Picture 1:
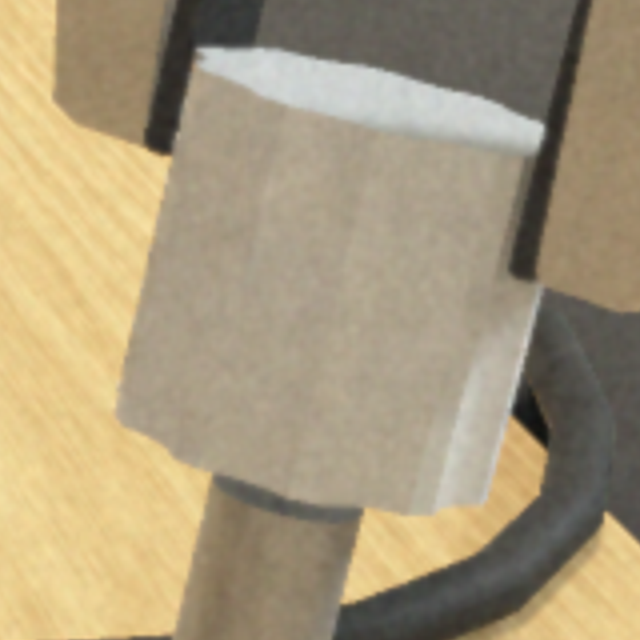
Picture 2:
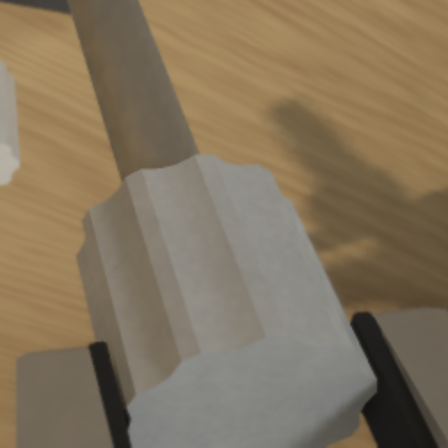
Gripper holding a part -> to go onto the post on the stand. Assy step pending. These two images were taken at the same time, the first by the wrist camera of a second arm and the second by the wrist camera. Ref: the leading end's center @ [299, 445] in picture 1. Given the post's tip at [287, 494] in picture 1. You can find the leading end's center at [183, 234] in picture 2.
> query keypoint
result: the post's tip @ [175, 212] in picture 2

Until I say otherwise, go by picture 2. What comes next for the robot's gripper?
It's lined up and straight, so push it straight on.

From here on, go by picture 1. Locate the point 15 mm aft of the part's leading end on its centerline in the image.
[371, 157]

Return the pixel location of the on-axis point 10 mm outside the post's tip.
[334, 305]

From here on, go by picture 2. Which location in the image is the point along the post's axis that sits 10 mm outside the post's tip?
[207, 301]

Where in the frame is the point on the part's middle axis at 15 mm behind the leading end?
[235, 382]

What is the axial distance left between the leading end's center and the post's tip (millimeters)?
2.6 mm

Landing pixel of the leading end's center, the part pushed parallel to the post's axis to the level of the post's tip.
[175, 212]

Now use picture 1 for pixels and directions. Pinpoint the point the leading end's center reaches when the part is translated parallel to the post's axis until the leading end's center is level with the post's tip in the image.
[287, 494]
